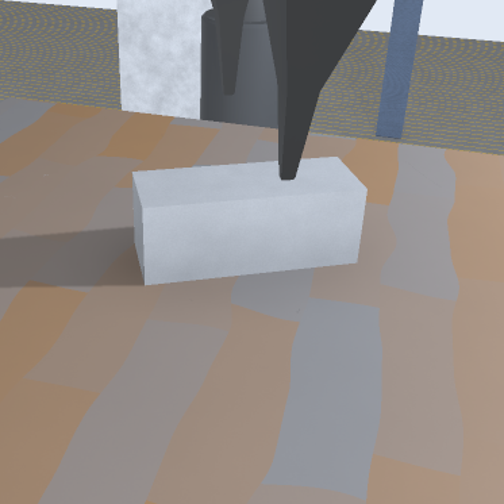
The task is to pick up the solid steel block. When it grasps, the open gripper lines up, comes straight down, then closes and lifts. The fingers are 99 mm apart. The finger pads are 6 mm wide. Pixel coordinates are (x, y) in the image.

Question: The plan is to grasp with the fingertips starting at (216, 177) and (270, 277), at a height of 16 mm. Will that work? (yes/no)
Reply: yes
